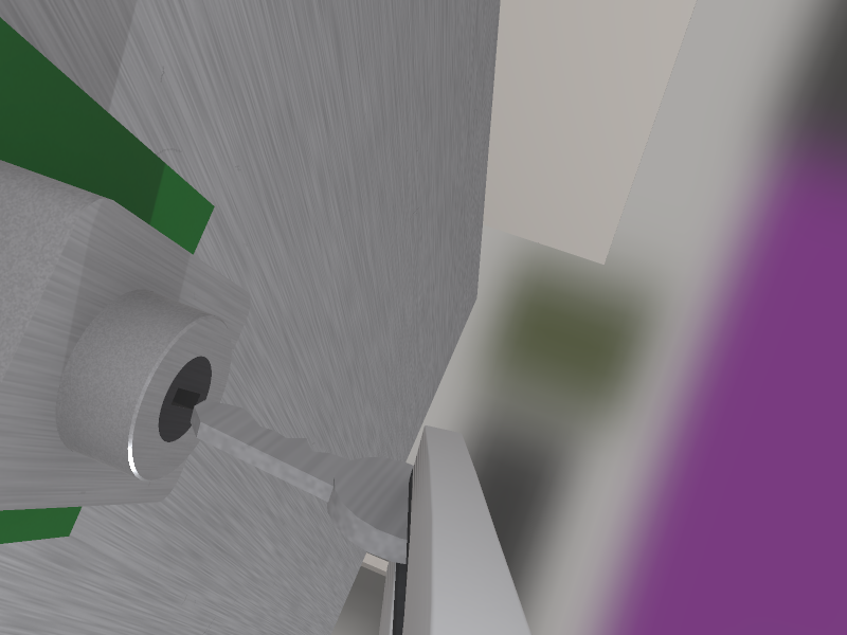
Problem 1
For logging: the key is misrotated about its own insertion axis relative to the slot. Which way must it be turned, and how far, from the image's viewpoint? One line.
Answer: clockwise 26 degrees

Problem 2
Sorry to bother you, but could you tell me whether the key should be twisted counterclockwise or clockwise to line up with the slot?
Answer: Clockwise

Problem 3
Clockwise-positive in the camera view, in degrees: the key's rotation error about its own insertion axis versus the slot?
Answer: -26°

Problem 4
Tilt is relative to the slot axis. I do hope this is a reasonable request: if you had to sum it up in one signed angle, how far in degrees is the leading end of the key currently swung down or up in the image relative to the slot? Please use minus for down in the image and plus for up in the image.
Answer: +3°

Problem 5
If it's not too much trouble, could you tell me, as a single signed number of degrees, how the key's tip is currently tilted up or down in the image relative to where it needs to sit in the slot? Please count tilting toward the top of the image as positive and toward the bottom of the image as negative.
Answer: +3°

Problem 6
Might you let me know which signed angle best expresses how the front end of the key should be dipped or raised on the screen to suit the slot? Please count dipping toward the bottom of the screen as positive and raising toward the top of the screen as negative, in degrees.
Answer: +3°

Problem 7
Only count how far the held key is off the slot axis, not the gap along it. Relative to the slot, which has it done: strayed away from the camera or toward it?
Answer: toward

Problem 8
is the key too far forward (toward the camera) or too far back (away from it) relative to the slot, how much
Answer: too far forward, 11.6 mm
